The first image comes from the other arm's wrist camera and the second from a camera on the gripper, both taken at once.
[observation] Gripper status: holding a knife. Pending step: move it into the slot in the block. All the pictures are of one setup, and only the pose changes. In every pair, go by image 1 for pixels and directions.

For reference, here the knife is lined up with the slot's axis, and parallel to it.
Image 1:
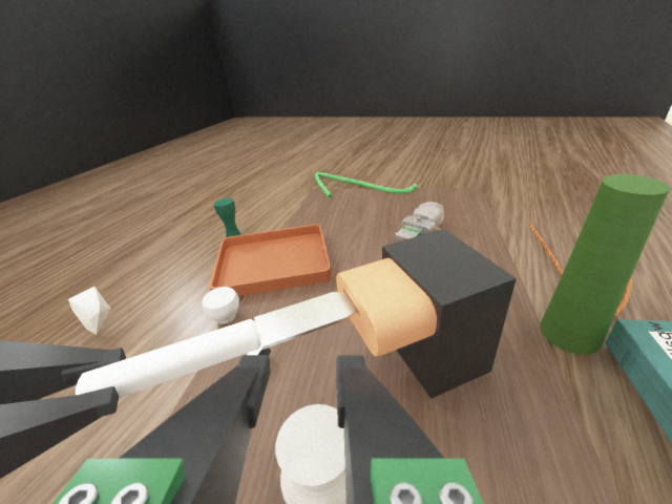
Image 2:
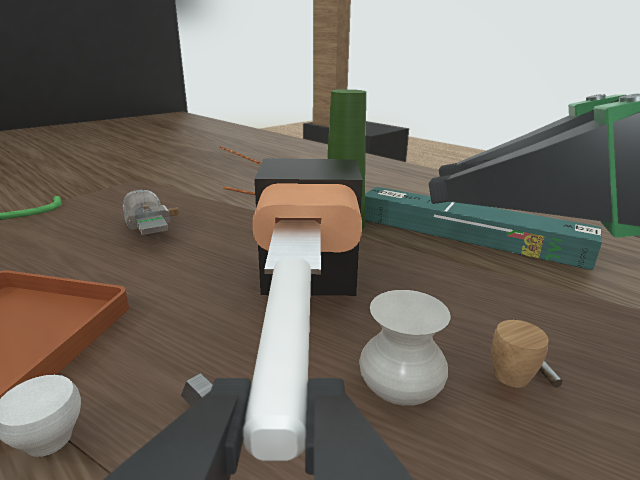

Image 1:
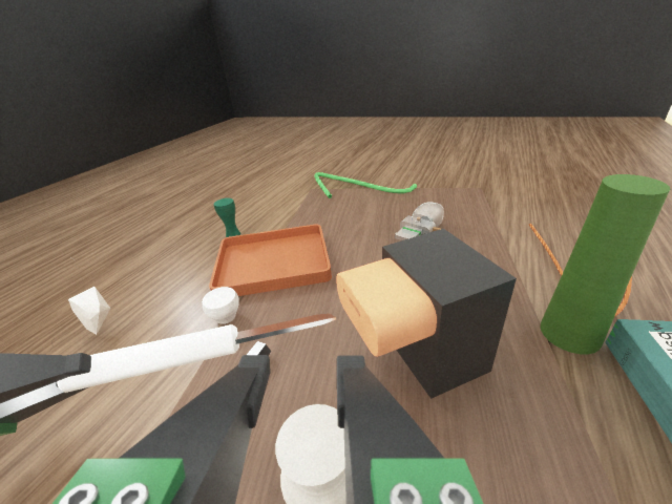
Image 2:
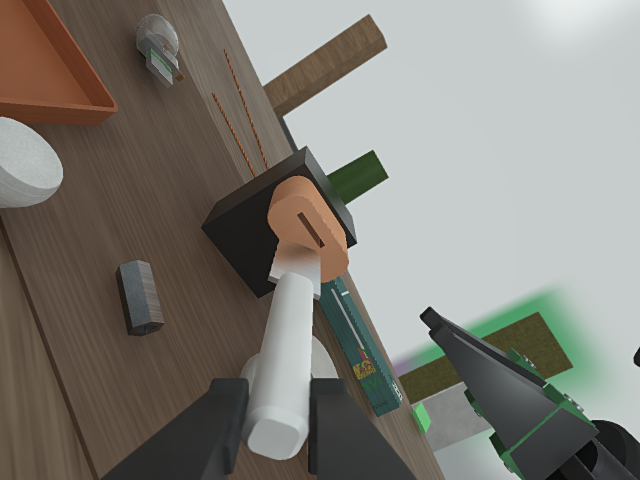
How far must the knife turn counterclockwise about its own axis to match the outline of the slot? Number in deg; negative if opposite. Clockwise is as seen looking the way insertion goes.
-34
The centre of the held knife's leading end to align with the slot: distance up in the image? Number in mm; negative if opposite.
4.6
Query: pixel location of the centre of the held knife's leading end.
(332, 316)
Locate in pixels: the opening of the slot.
(351, 301)

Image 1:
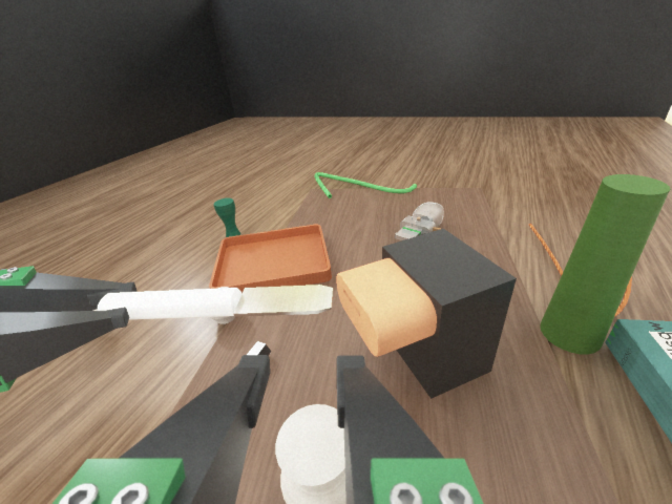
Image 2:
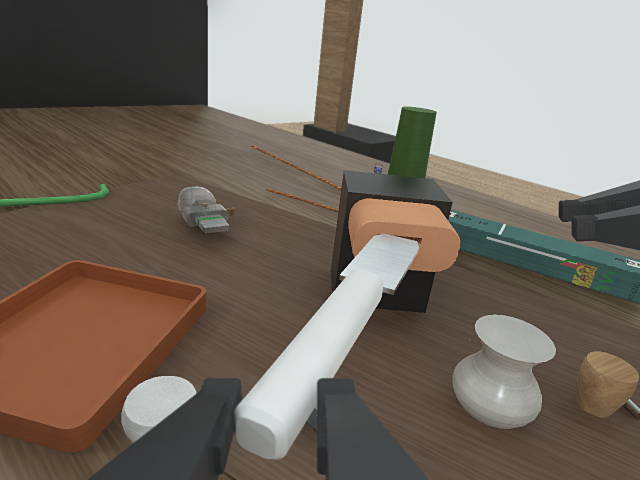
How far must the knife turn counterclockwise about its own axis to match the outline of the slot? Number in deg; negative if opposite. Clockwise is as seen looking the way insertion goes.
-2
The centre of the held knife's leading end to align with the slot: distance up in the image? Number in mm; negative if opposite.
-5.3
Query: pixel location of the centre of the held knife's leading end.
(332, 298)
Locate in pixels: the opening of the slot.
(351, 301)

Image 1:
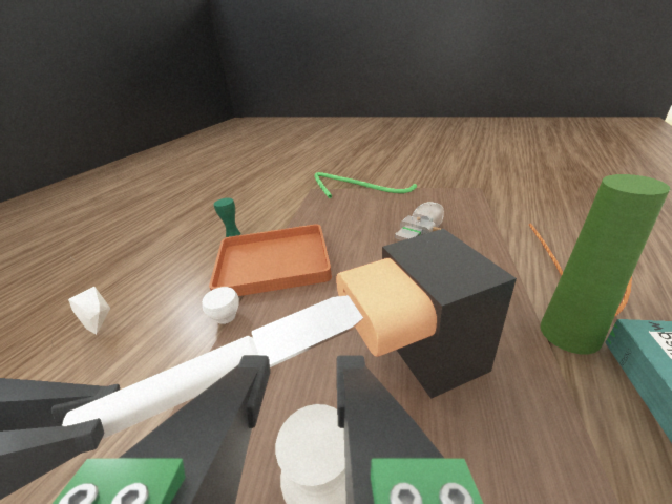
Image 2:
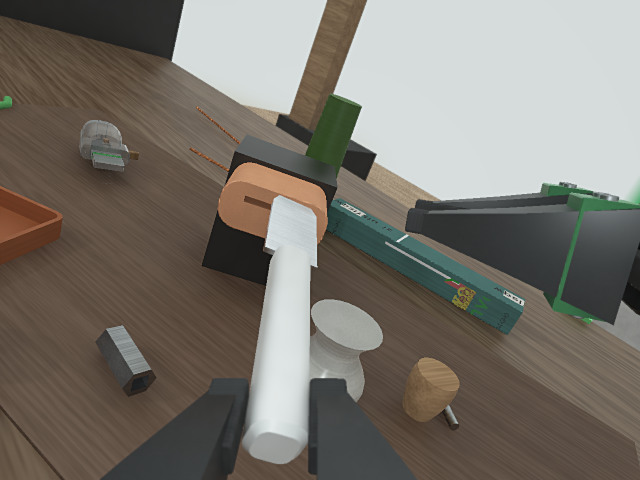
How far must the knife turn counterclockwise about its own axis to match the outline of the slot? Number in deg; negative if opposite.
6
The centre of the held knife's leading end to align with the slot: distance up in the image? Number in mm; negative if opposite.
3.7
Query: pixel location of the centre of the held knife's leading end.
(355, 307)
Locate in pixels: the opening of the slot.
(351, 301)

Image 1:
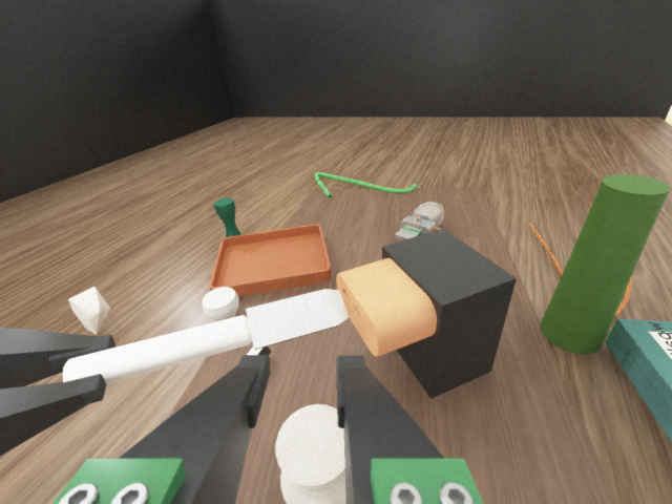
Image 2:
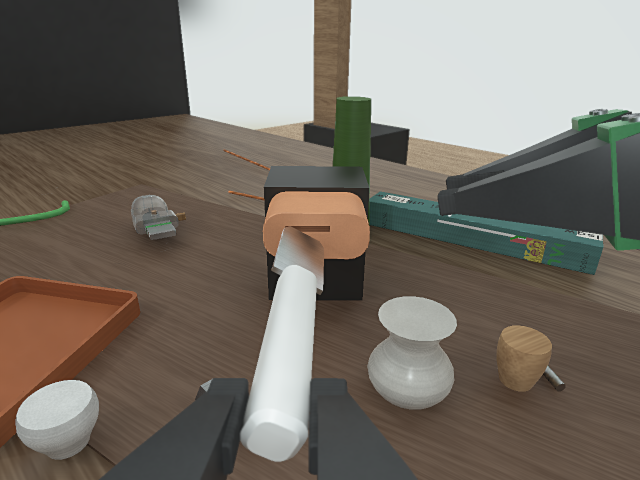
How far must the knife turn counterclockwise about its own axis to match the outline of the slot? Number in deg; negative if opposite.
28
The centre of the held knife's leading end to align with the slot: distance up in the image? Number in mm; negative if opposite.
0.0
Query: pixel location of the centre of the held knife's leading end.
(344, 303)
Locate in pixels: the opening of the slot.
(351, 301)
